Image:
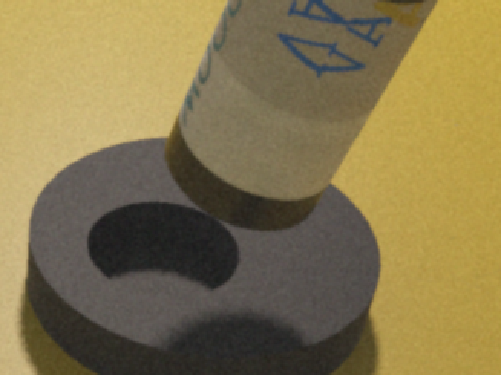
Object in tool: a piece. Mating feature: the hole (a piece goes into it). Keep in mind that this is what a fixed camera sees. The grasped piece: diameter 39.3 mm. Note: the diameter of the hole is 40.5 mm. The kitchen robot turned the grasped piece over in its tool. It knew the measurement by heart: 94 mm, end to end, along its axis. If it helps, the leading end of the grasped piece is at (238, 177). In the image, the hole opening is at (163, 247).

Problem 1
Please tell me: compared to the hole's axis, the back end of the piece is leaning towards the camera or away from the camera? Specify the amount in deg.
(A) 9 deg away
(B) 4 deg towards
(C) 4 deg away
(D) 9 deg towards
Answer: B
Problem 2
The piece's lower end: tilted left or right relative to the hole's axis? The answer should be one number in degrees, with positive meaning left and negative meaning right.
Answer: 13
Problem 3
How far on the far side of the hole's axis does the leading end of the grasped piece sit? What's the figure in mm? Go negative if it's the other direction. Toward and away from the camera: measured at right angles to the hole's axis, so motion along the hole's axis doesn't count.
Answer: -5
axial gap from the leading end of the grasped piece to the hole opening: 29 mm
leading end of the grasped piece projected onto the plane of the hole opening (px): (220, 269)
